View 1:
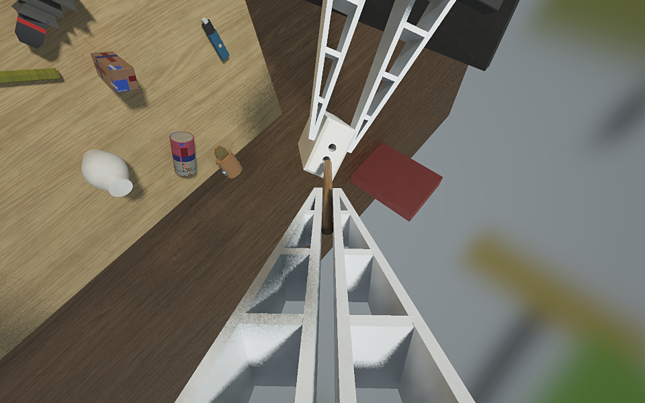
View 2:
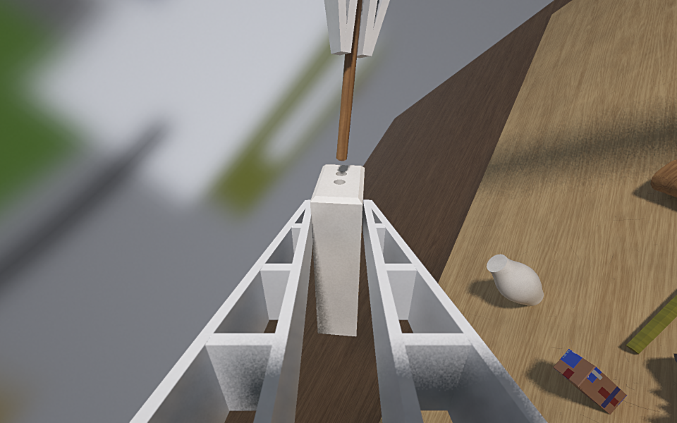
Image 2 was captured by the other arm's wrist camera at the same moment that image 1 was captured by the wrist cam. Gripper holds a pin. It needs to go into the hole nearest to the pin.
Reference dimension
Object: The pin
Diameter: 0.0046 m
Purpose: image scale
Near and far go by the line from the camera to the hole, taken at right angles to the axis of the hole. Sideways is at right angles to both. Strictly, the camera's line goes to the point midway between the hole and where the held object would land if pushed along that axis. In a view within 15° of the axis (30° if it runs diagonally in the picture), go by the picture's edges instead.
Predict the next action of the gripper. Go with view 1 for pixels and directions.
Tilt the pin's rear end 11° right and 3° towards the camera, pivoting on its leading end. Then push it straight in.
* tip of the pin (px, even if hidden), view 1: x=327, y=163
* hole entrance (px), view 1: x=326, y=160
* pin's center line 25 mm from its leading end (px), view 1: x=327, y=183
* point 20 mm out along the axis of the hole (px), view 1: x=331, y=170
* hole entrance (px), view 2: x=341, y=173
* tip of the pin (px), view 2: x=341, y=160
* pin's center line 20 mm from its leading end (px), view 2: x=345, y=110
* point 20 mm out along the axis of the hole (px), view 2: x=341, y=127
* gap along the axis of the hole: 6.2 mm
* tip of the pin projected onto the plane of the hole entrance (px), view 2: x=341, y=173
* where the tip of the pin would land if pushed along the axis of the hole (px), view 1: x=326, y=160
